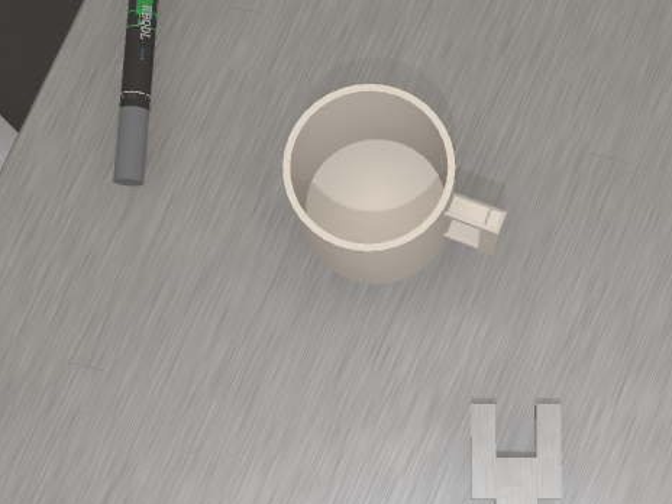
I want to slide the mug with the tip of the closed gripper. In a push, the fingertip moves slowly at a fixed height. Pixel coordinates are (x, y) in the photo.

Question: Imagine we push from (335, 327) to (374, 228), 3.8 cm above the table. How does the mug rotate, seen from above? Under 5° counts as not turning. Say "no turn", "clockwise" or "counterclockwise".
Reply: no turn
